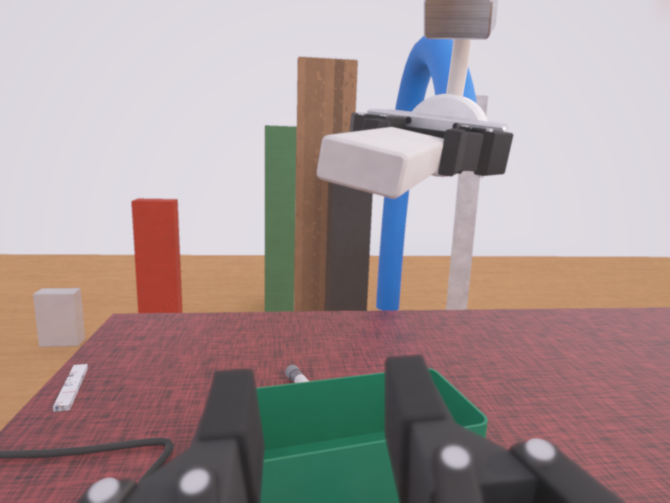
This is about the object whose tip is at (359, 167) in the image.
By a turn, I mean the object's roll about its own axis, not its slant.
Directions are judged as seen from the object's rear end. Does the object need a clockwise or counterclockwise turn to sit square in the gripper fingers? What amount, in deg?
4.7° clockwise

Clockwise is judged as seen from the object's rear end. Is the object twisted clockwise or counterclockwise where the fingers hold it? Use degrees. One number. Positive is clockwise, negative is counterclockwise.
-4.7

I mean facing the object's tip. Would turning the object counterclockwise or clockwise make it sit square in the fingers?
counterclockwise

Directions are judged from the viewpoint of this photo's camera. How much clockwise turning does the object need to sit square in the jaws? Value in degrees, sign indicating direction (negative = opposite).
-4.7
